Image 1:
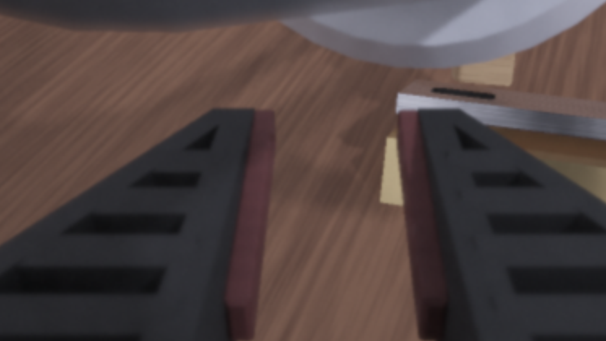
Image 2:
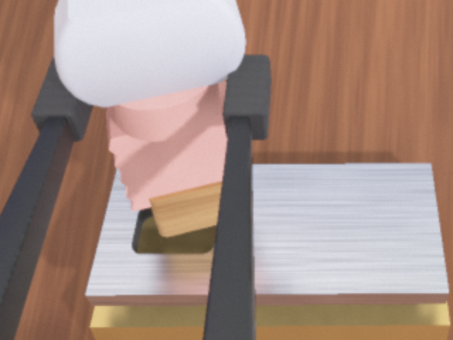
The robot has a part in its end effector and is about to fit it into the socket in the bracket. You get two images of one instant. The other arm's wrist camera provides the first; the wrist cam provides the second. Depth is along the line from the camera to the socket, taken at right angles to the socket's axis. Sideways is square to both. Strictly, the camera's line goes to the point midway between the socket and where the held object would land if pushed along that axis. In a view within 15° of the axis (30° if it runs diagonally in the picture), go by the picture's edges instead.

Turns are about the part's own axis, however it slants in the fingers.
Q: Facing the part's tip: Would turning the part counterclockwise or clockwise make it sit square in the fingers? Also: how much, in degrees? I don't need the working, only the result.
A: 16° counterclockwise
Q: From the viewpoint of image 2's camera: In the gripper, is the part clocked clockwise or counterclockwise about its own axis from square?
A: counterclockwise
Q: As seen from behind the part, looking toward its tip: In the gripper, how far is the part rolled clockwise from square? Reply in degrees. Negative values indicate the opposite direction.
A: -16
